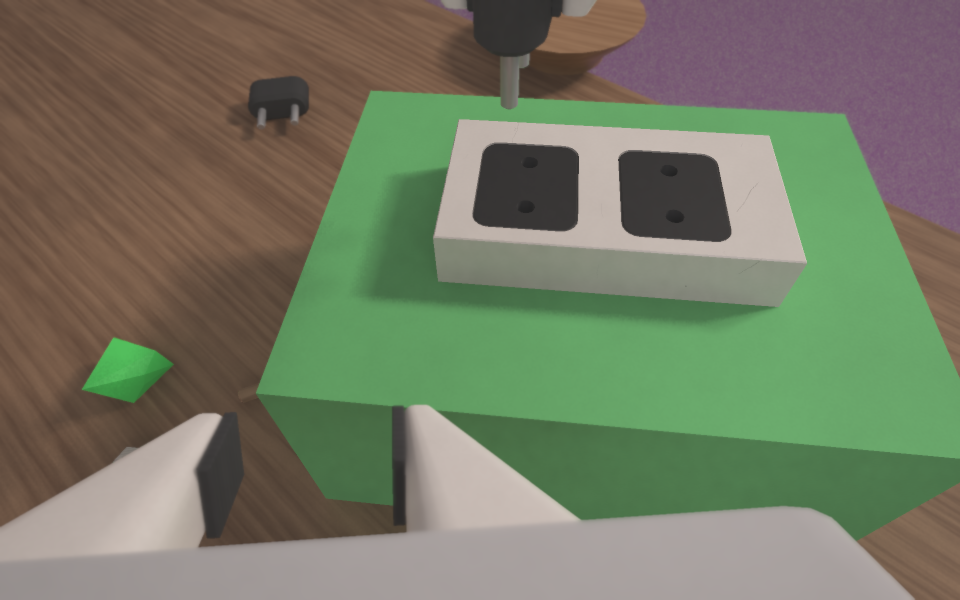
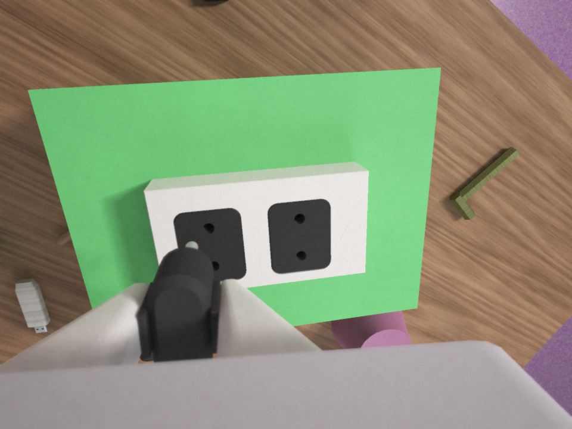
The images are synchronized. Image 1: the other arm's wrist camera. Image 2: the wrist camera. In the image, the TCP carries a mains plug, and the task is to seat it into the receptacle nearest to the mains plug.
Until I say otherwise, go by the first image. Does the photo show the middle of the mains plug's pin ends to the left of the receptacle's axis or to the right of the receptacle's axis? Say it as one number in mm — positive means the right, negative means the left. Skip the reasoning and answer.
-4.7

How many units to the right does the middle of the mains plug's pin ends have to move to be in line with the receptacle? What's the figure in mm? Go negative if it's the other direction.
4.7

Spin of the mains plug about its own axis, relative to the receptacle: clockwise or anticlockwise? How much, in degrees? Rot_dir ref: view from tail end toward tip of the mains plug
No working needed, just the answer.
5.0° clockwise

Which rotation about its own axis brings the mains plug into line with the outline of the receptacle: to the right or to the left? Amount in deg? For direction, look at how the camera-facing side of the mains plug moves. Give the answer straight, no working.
5.0° right

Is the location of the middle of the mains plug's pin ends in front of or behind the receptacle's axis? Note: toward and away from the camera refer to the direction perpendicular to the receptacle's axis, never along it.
behind
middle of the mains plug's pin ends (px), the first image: (515, 84)
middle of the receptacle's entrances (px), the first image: (527, 183)
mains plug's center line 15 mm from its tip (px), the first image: (516, 27)
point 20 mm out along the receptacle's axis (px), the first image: (531, 125)
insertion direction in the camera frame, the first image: [0.02, 0.60, 0.80]
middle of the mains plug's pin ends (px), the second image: (193, 269)
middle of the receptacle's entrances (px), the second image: (211, 247)
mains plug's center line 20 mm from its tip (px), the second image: (187, 299)
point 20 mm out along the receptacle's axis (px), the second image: (209, 269)
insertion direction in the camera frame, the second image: [-0.16, -0.35, 0.92]
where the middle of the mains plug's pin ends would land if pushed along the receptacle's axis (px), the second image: (198, 238)
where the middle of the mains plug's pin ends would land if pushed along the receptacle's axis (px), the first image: (512, 170)
